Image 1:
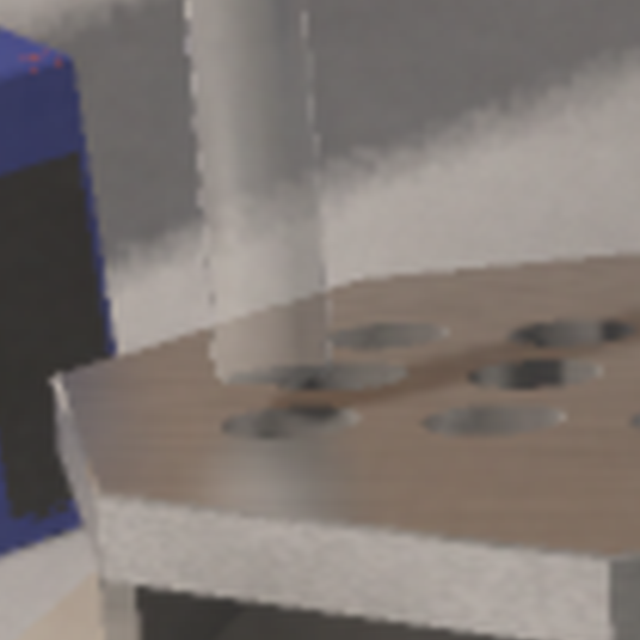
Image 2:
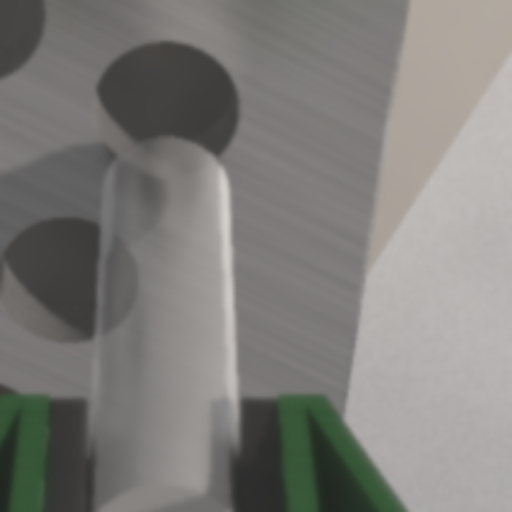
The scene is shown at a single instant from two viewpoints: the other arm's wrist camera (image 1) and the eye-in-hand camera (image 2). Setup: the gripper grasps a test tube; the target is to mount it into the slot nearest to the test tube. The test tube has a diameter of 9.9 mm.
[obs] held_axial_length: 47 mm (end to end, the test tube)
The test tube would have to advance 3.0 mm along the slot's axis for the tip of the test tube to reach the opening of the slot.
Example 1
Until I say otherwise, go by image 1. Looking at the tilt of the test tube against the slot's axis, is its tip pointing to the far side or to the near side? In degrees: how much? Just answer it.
Near side, 3 deg

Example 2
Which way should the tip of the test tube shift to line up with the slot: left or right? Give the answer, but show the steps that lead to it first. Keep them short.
Tip at (274, 375), slot at (290, 421)
Gap along the axis ≈ 3.0 mm
Pushed straight in, it lands at (276, 409)
Its miss has a component of 13.1 px left
Scale that way ≈ 11.99 px/mm
Offset = 13.1 / 11.99 = 1.1 mm
=> Right

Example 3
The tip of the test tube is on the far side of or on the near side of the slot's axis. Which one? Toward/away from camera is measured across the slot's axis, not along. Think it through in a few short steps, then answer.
Image 1: tip at (274, 375), slot at (290, 421)
Image 2: tip at (165, 187), slot at (165, 110)
Let g be the gap along the axis, d the offset away from image 1's camera, and s the offset to the right in image 1
s ≈ -1.1 mm
In image 1 it looks 4.0 mm out along the axis: 0.98 g + 0.22 d = 4.0
In image 2 it looks 6.0 mm out along the axis: 0.4 g + 0.9 d - 0.2 s = 6.0
Solving: g = 2.9 mm, d = 5.1 mm
=> Far side

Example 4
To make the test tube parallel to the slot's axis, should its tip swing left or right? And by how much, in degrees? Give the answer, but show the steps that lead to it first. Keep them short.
Tip at (274, 375)
30 mm back along its center line: (246, 19)
If it were straight, that would be at (248, 21)
The difference has a component of 2.4 px left
At about 12.18 px/mm, that's 2.4 / 12.18 = 0.2 mm
Its rear end leans asin(0.2 / 30) = 0° that way
=> 0 deg
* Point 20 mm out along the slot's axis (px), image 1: (274, 185)
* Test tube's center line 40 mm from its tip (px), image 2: (163, 482)
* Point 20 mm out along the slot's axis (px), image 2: (166, 222)
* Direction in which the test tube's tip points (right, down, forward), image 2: [0.00, -0.56, 0.83]
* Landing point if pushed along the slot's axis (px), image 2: (165, 171)
